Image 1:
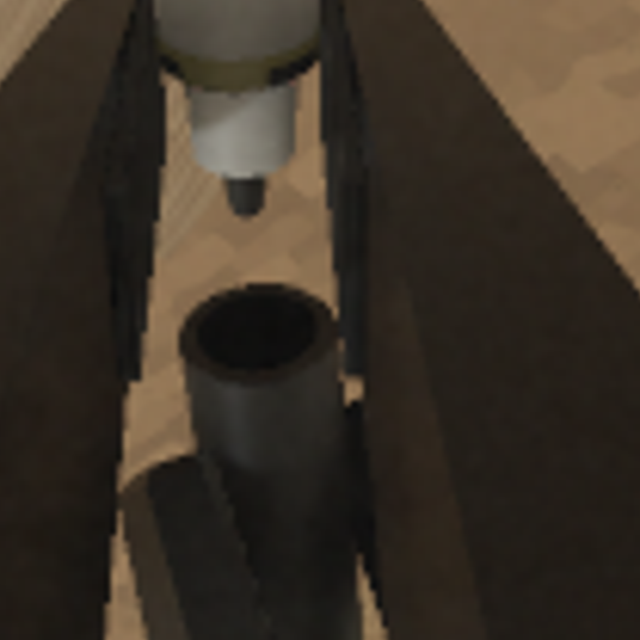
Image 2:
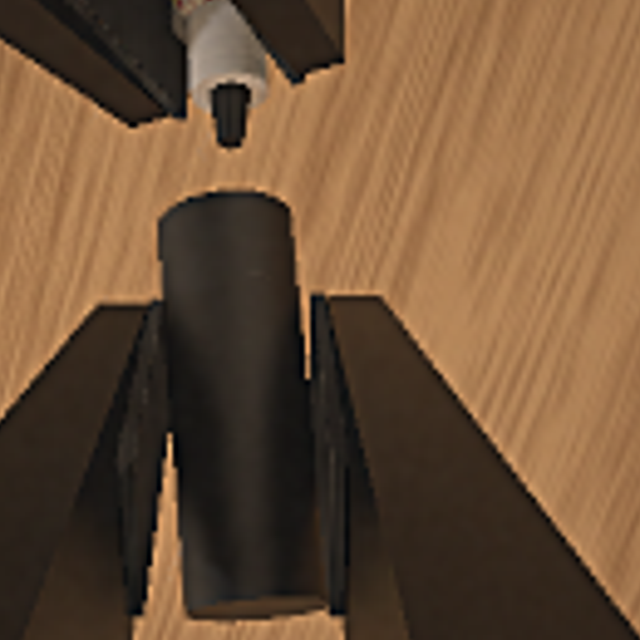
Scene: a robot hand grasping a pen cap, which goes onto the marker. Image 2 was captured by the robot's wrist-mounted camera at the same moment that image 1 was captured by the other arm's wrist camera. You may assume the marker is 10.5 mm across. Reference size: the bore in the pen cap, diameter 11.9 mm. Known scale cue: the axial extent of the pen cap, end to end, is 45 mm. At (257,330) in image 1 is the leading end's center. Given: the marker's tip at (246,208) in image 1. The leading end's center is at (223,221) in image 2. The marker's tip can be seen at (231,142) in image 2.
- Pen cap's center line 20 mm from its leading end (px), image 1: (275,478)
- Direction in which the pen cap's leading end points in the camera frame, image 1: [-0.14, -0.83, -0.54]
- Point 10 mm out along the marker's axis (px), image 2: (233,219)
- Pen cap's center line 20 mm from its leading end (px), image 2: (237,384)
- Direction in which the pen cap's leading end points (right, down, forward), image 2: [-0.06, -0.96, 0.26]
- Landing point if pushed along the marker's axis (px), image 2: (221,128)
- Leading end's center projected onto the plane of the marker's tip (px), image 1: (252,230)
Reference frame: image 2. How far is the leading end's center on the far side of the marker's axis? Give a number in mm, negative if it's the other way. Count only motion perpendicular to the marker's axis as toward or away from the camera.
-4
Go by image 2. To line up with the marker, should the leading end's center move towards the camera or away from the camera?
Away
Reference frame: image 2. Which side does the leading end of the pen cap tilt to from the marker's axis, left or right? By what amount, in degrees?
3 deg left
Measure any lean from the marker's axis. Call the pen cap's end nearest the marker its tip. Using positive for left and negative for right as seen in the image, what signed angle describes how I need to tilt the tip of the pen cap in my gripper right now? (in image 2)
-3°
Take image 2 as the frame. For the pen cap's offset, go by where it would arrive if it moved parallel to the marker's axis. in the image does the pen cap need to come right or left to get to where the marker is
right
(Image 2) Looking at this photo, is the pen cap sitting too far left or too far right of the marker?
It's sitting too far left.
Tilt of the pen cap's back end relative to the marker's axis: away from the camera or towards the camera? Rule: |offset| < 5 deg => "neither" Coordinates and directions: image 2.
neither
